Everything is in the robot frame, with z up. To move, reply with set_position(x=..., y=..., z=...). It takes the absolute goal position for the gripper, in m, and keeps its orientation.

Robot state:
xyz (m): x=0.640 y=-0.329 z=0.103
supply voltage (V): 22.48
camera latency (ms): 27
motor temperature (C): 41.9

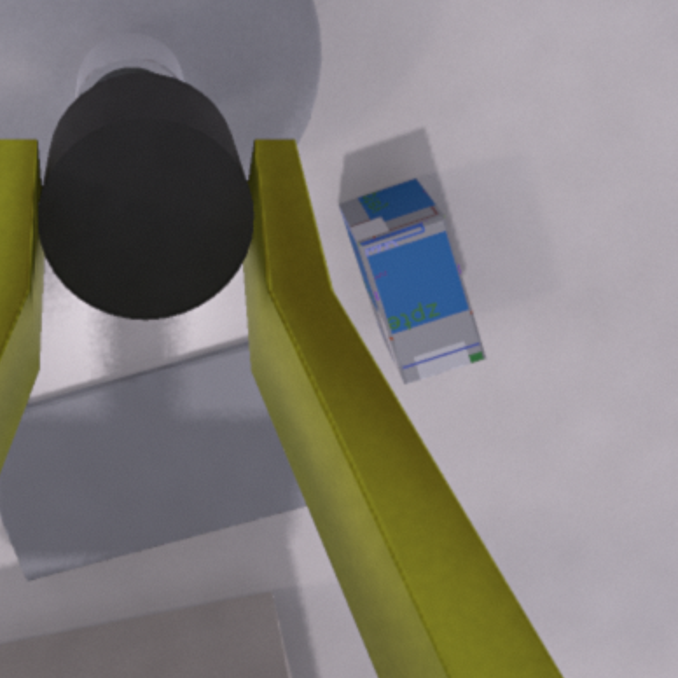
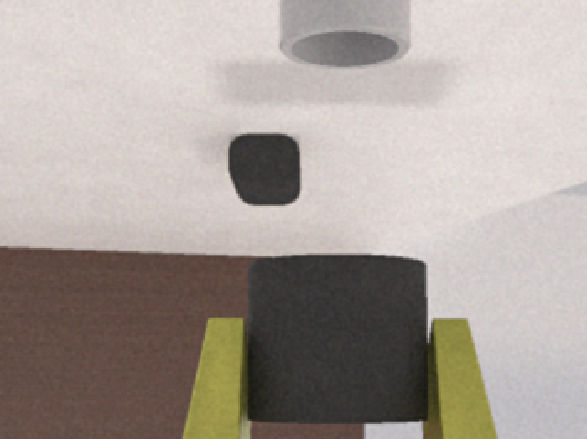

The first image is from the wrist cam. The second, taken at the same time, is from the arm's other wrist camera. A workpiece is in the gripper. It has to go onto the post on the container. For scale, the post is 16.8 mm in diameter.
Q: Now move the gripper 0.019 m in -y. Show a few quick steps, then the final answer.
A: Now at x=0.640 y=-0.329 z=0.103
Move by x=0.000 y=-0.019 z=0.000
x: 0.640 + 0.000 = 0.640
y: -0.329 - 0.019 = -0.348
z: 0.103 + 0.000 = 0.103
=> set_position(x=0.640, y=-0.348, z=0.103)
